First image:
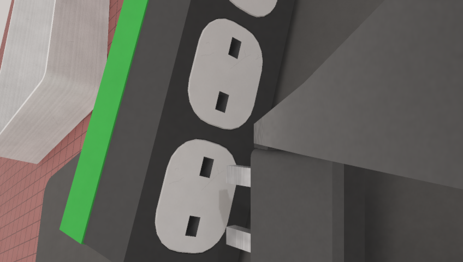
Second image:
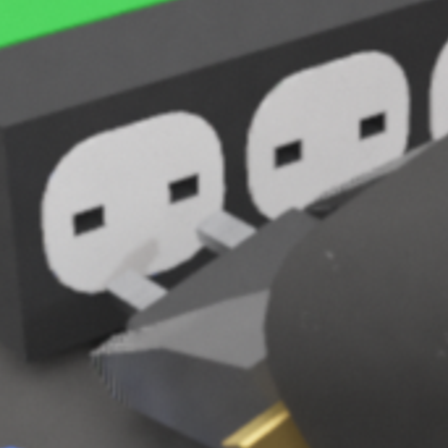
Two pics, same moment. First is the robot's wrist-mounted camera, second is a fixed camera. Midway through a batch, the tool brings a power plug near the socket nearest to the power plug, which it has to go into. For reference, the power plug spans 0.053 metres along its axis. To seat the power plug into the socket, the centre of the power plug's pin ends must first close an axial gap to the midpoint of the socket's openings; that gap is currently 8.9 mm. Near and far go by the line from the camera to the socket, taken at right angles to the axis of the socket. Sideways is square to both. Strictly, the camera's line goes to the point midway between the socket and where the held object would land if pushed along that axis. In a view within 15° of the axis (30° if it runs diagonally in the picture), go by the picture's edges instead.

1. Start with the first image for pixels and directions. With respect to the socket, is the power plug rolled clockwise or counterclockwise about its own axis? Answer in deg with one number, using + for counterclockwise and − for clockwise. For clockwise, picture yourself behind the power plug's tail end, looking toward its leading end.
15
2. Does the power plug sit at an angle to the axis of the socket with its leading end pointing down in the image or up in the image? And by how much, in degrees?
Down, 2°
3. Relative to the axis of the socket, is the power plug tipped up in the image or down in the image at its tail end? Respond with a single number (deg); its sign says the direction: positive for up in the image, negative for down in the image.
2
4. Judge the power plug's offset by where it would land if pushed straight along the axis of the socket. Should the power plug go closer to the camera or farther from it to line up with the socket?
Closer
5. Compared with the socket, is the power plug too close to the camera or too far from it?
Too far
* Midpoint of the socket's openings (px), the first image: (199, 196)
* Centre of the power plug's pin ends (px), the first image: (229, 203)
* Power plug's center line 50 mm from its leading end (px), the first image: (345, 230)
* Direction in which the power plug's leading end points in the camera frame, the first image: [-0.63, 0.00, 0.77]
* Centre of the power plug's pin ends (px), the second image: (163, 254)
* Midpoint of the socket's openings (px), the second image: (136, 204)
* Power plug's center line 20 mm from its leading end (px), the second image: (224, 291)
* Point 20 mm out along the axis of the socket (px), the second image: (194, 241)
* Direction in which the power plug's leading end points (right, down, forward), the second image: [-0.58, -0.39, 0.71]
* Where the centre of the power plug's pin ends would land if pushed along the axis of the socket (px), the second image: (138, 237)
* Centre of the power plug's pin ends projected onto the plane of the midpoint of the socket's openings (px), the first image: (214, 199)
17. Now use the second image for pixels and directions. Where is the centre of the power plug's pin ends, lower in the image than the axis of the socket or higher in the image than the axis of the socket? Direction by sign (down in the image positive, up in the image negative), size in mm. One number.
5.3
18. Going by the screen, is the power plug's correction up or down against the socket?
The correction is up on the screen.
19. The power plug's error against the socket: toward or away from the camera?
Away
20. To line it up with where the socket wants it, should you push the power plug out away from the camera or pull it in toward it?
Pull in
